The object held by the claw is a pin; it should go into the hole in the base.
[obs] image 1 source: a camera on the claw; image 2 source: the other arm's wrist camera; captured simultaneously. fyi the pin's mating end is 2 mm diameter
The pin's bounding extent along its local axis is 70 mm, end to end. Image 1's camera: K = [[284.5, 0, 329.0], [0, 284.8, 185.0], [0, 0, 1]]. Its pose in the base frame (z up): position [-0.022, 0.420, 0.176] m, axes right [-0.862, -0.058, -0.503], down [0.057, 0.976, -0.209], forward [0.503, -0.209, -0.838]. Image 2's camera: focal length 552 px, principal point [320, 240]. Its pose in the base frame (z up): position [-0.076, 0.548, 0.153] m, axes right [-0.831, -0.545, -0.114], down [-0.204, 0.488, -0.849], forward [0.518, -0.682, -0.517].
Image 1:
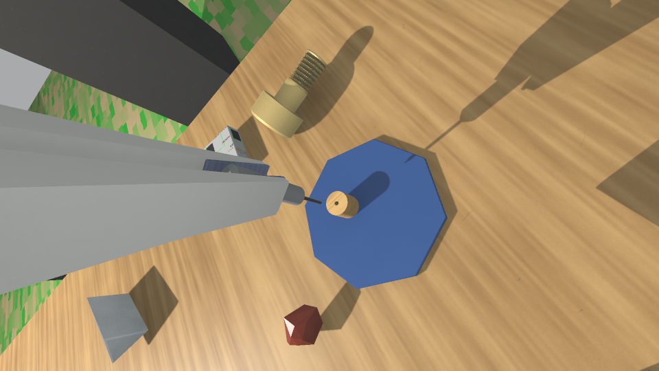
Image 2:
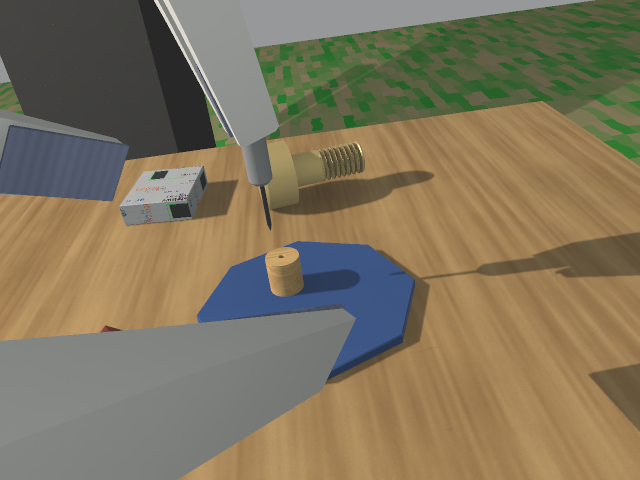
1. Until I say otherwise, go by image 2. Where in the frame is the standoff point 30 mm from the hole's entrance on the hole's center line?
[271, 196]

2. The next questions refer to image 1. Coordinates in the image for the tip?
[322, 203]

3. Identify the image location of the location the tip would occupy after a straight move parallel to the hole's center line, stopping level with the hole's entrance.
[334, 206]

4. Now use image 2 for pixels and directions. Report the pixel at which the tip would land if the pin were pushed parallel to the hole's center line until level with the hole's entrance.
[275, 258]

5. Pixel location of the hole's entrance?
[281, 256]

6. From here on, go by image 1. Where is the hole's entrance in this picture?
[336, 203]

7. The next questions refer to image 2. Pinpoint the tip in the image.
[270, 230]

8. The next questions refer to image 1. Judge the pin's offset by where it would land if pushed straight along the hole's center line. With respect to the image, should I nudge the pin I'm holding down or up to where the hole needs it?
up

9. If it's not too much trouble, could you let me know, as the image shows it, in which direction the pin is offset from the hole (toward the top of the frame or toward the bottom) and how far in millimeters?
Toward the bottom of the frame, 2.7 mm

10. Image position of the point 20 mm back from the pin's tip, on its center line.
[302, 197]

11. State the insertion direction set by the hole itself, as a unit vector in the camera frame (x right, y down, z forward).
[0.50, 0.21, 0.84]

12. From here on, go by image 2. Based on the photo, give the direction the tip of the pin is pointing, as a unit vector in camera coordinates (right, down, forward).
[0.12, 0.85, 0.52]

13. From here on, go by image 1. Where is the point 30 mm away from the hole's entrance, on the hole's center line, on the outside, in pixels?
[309, 194]

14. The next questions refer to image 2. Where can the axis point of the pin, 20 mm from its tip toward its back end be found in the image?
[262, 188]

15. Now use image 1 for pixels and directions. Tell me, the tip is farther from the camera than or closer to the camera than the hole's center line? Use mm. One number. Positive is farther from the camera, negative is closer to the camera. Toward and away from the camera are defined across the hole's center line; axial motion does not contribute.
0.9

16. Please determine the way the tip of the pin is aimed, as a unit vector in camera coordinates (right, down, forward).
[0.51, 0.21, 0.84]

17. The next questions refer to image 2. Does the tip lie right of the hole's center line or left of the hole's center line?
Left

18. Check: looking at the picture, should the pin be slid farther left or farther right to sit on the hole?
Farther right
